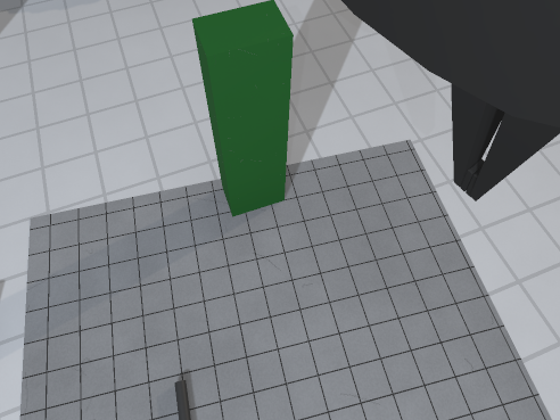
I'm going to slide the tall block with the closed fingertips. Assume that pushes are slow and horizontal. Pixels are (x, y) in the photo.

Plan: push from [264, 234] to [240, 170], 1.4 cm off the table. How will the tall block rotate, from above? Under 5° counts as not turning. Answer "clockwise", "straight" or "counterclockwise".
clockwise
